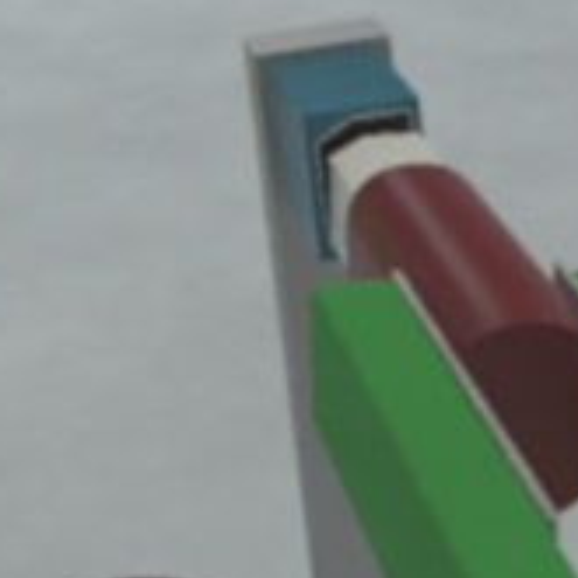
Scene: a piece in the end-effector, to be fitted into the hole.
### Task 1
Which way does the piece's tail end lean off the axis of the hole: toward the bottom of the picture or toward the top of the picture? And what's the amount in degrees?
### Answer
0.0°

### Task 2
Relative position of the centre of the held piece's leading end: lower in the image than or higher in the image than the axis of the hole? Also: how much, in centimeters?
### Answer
lower, 0.13 cm

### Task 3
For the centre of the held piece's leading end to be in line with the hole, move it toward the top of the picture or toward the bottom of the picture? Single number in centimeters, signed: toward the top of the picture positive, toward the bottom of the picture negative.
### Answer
+0.13

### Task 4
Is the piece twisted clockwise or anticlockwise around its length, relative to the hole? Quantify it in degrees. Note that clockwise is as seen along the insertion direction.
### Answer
clockwise, 5.5°

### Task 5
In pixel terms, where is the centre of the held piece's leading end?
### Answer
(374, 196)

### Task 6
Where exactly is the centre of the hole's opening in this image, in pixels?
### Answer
(369, 180)

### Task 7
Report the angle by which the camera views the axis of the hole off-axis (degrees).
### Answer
25.8°

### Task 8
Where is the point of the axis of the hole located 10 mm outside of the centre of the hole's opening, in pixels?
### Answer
(393, 216)

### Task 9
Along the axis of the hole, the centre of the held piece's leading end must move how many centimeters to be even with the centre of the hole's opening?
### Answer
0.15 cm

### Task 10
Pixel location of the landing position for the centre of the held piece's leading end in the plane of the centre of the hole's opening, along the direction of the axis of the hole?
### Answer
(370, 191)

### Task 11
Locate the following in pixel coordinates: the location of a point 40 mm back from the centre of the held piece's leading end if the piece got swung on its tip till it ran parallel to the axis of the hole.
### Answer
(490, 367)

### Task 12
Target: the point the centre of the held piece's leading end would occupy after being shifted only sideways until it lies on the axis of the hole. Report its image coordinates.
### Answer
(372, 185)
